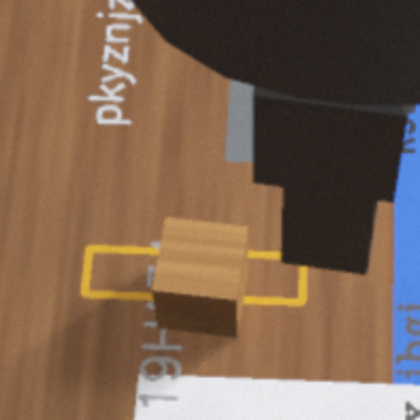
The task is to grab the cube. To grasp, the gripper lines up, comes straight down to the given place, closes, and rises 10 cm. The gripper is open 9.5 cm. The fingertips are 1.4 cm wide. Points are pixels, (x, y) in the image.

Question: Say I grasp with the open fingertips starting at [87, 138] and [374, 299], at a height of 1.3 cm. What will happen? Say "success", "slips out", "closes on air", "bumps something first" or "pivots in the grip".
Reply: slips out
